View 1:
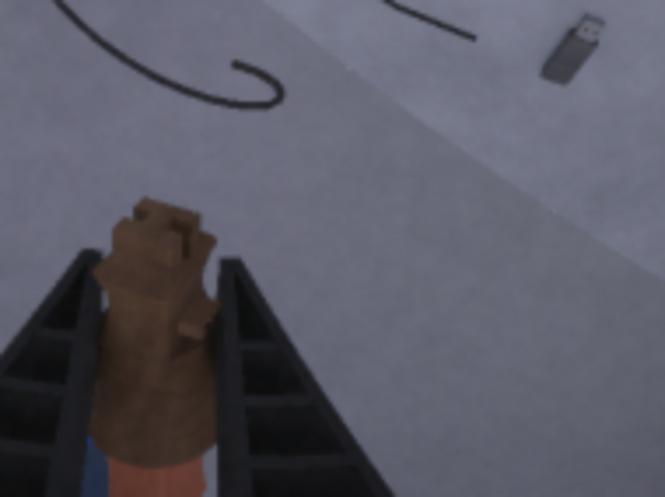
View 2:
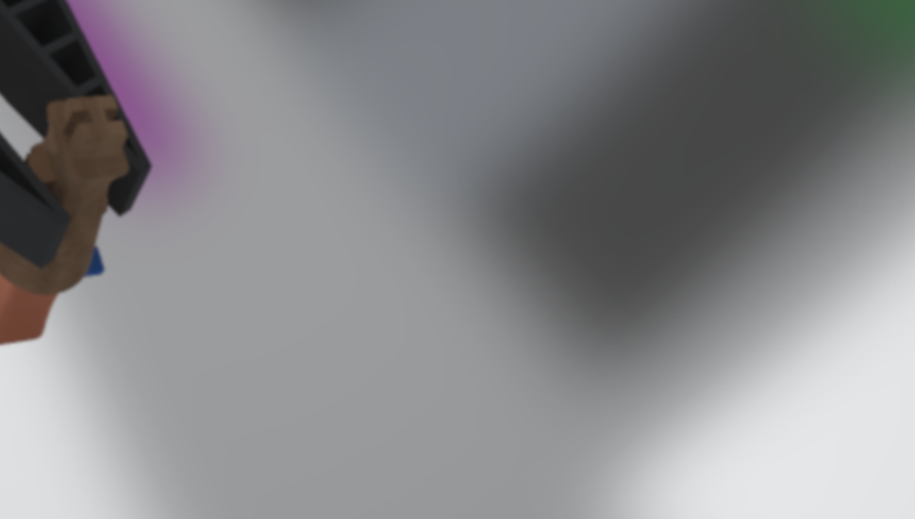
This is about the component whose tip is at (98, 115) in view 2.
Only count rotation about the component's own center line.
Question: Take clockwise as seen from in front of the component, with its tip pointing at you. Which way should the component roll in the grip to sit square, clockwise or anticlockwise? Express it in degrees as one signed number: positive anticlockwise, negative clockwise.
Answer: 25
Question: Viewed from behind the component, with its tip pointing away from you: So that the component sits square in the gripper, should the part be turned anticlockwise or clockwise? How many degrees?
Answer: Clockwise, 25°
